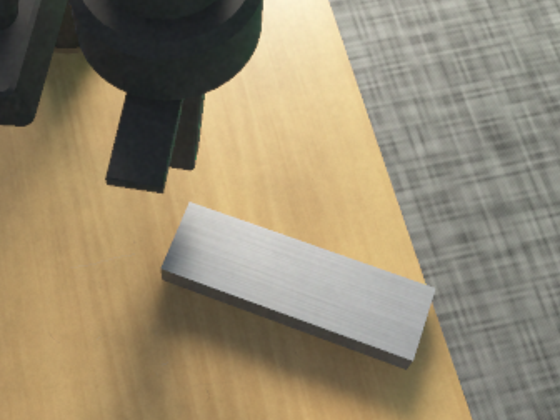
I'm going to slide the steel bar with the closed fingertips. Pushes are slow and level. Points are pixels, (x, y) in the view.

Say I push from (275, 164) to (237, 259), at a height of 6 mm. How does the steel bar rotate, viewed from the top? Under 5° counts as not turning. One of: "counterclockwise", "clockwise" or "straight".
counterclockwise
